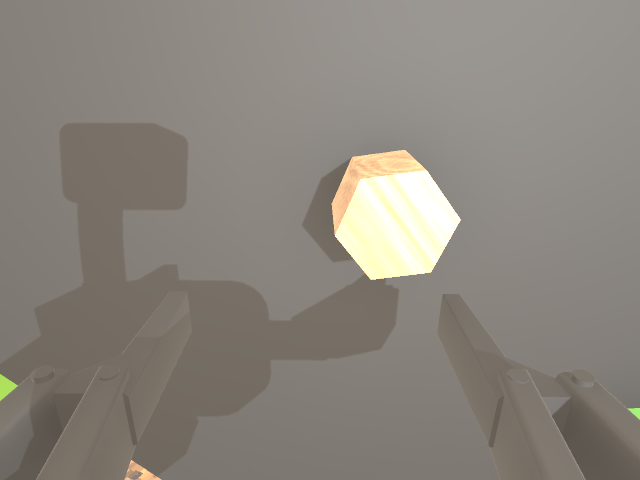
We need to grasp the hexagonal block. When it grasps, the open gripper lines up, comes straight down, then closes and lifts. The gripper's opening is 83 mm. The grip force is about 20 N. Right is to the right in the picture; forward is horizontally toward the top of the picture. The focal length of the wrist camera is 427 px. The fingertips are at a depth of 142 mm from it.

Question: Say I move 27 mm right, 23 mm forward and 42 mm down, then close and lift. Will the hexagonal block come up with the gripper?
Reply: Yes.

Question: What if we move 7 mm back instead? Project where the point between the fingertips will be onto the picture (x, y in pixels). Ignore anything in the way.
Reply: (314, 331)

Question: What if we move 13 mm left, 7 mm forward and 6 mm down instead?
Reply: (276, 285)

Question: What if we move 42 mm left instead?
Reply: (189, 313)
